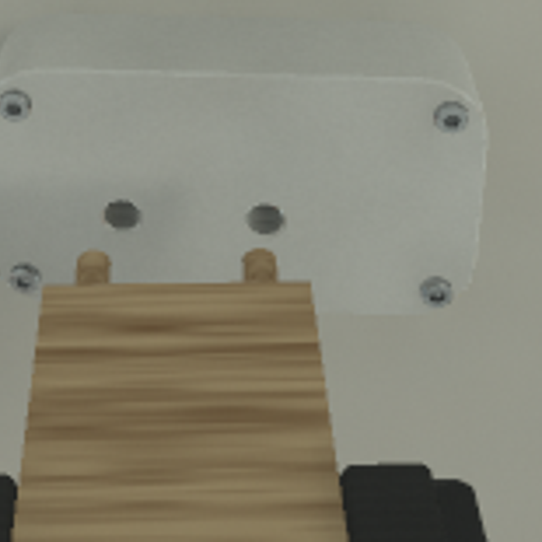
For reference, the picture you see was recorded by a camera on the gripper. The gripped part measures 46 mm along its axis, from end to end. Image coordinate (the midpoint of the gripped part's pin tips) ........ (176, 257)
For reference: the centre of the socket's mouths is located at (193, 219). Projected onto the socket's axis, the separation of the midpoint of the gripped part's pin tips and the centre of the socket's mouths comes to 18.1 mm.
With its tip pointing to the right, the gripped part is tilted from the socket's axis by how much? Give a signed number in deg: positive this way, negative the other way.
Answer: -4

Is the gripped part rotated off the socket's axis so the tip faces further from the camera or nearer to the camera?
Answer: nearer

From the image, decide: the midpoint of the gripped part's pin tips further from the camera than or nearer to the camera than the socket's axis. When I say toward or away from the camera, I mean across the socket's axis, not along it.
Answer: nearer

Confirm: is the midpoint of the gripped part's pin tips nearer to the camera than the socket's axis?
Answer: yes

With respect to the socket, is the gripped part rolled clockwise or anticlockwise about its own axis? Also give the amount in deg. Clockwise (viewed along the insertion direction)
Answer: clockwise, 1°
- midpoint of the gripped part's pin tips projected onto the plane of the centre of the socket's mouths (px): (184, 155)
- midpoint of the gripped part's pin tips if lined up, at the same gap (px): (186, 327)
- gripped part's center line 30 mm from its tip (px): (179, 515)

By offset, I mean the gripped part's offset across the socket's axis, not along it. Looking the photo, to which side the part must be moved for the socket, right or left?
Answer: Right
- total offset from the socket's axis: 11.0 mm
